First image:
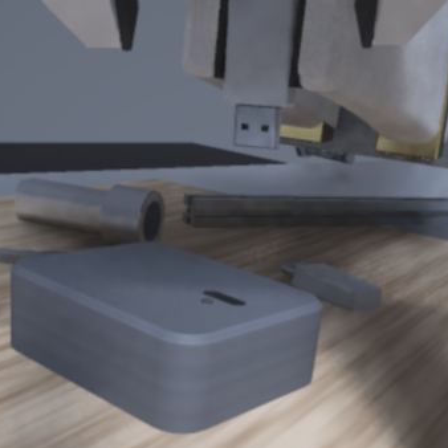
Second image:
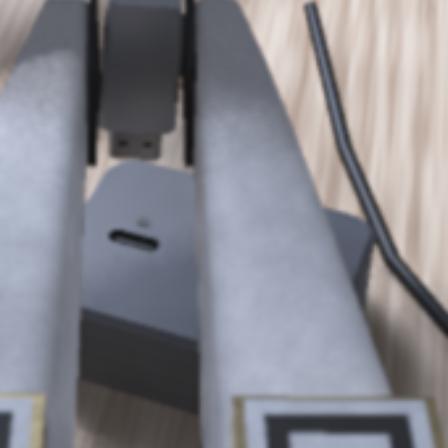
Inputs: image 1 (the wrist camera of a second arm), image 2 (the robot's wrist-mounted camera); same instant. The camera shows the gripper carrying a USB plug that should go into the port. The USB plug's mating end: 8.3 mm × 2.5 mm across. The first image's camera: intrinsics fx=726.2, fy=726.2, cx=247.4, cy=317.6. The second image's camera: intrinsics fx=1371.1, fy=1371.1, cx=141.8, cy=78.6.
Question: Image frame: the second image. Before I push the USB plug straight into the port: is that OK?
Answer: Not yet. Swing the USB plug's rear end 3 degrees left, pivoting on its bottom. Turn it 21 degrees clockwise, as seen from its rear end. Shift the USB plug 0.0081 m to the far side. Then guide it straight in.
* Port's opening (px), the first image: (224, 298)
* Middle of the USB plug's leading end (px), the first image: (255, 147)
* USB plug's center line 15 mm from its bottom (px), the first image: (262, 55)
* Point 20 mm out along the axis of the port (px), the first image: (236, 184)
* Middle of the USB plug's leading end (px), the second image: (134, 155)
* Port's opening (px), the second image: (134, 240)
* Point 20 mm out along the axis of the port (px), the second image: (134, 148)
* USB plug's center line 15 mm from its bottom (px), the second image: (140, 78)
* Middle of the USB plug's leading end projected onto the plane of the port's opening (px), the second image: (133, 275)
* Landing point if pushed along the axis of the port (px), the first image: (240, 287)

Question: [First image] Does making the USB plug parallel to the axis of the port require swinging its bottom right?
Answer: No

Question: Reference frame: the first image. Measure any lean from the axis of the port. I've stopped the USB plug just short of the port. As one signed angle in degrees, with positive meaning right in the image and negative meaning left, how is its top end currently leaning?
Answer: -2°

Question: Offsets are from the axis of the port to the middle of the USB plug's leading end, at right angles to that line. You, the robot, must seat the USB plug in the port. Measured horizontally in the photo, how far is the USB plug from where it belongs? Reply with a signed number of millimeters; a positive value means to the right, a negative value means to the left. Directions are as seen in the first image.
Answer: +2.6 mm

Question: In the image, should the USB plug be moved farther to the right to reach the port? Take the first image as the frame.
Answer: No
